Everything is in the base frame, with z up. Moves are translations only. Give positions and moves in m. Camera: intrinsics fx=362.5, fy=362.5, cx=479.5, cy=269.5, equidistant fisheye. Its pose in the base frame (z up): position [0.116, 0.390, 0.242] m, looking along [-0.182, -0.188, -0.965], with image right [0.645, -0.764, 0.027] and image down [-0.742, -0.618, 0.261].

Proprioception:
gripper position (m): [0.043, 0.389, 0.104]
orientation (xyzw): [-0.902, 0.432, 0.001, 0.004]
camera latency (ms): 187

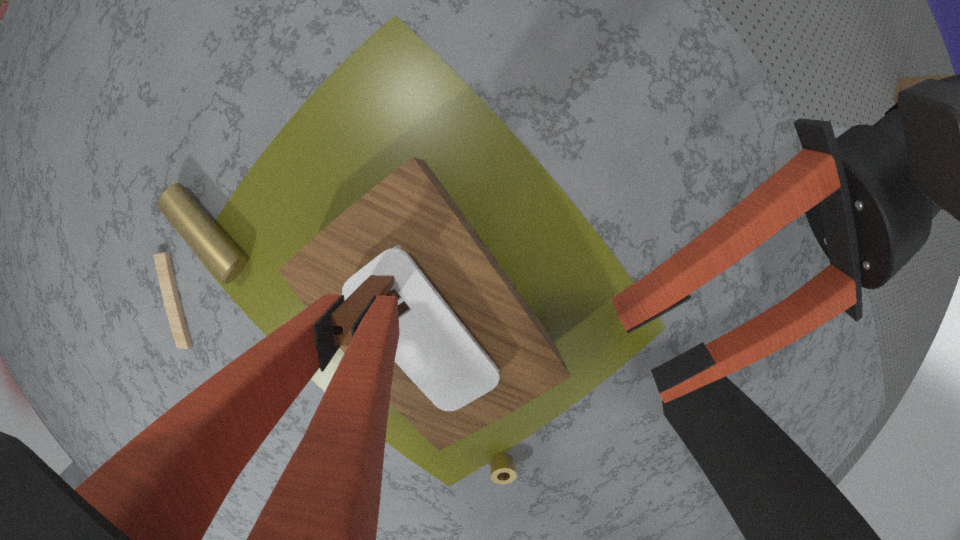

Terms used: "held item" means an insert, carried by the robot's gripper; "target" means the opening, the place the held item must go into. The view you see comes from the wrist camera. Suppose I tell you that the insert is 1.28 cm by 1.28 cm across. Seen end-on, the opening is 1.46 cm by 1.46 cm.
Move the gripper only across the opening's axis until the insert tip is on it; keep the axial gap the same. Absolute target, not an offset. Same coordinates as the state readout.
[0.037, 0.378, 0.104]
